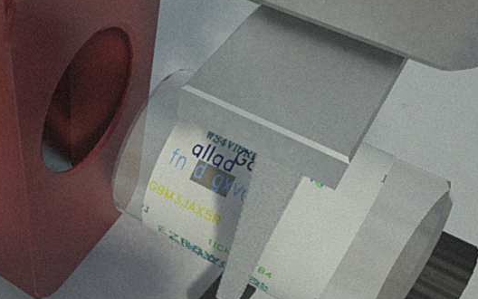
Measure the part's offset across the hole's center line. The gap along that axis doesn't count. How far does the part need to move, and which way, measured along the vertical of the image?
1.6 mm toward the top

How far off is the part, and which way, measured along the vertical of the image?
1.6 mm toward the bottom

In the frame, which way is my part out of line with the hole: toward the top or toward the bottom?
bottom

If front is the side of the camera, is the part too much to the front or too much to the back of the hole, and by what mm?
Too much to the back, 1.7 mm.

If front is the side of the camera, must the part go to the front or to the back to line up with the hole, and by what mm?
To the front, 1.7 mm.
